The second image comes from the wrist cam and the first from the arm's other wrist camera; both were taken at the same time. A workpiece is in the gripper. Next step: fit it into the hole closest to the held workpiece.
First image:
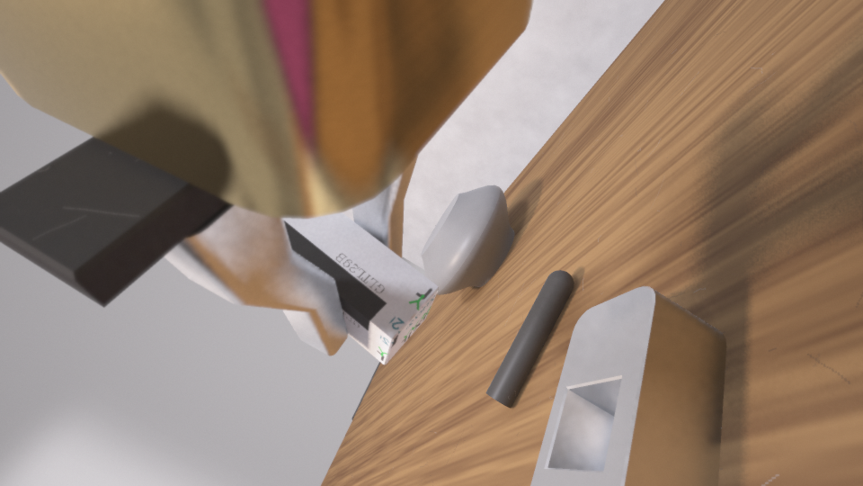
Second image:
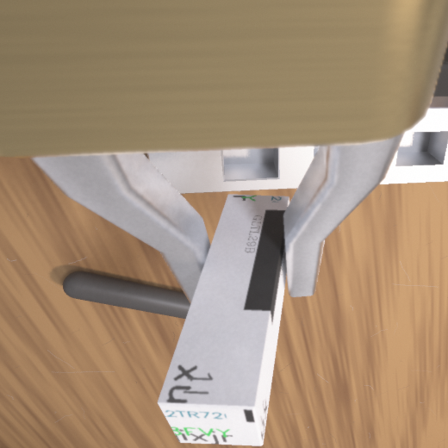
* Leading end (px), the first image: (411, 327)
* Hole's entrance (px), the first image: (581, 423)
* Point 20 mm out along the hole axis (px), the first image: (520, 387)
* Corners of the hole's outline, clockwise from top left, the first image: (566, 388), (620, 377), (602, 470), (545, 466)
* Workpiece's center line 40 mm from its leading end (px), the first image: (303, 239)
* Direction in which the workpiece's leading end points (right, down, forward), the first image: [0.78, 0.58, -0.22]
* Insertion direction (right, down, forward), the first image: [0.85, 0.52, 0.08]
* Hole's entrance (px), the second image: (250, 153)
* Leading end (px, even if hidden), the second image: (261, 217)
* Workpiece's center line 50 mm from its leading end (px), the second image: (230, 354)
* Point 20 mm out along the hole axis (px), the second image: (254, 171)
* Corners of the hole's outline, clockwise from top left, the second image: (220, 127), (278, 126), (278, 178), (224, 180)
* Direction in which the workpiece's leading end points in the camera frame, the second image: [0.03, -0.68, 0.74]
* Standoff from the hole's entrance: 53.1 mm
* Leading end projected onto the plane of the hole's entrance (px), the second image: (250, 158)
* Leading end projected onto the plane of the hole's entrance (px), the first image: (576, 423)
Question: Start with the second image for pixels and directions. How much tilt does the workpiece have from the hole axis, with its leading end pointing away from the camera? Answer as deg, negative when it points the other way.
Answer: -11
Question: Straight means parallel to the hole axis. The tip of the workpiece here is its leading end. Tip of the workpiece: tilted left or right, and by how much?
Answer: Right by 15°
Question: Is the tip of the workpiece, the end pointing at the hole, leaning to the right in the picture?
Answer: Yes
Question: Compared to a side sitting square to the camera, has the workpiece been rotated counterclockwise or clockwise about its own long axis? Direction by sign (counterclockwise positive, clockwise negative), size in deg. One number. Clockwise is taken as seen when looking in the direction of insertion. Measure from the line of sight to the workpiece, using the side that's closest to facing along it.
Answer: +14
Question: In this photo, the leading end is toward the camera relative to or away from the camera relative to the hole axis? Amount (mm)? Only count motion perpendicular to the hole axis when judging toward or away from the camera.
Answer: Away, 2.3 mm
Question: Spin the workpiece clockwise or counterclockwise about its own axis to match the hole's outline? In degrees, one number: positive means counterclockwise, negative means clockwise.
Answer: -3
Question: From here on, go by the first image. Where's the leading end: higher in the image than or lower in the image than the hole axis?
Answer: Lower
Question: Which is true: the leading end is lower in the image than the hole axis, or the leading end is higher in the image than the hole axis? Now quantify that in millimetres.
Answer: Lower, 0.8 mm
